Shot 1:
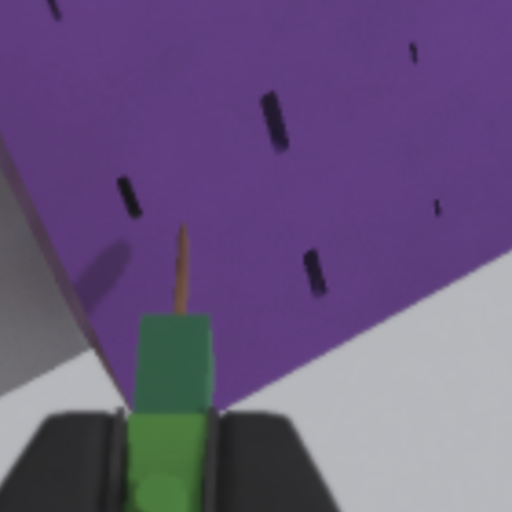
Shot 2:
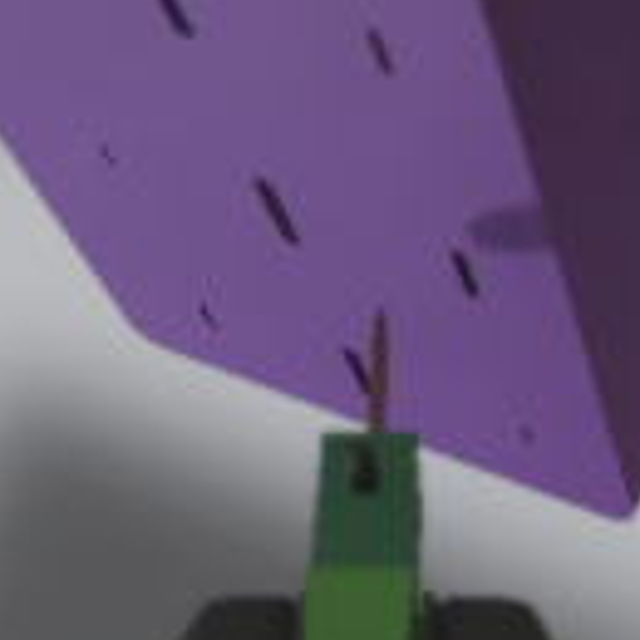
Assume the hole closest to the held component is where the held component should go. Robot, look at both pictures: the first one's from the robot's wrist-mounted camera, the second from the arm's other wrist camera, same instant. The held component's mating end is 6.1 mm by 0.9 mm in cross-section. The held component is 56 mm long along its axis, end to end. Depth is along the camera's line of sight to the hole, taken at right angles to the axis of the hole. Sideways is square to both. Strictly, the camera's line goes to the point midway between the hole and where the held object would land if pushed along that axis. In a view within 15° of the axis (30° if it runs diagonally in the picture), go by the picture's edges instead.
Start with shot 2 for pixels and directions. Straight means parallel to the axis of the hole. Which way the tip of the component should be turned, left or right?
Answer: It should be turned to the right.

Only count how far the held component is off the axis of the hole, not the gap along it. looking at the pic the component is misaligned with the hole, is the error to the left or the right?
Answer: to the left

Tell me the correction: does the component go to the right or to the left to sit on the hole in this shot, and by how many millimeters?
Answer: To the right, 4 millimeters

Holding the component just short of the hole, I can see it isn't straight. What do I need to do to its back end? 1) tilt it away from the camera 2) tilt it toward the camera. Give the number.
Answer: 1

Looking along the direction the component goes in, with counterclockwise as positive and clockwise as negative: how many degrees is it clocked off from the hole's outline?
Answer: -10°

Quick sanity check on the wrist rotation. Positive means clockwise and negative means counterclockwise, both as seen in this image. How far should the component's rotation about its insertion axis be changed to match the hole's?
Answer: -10°
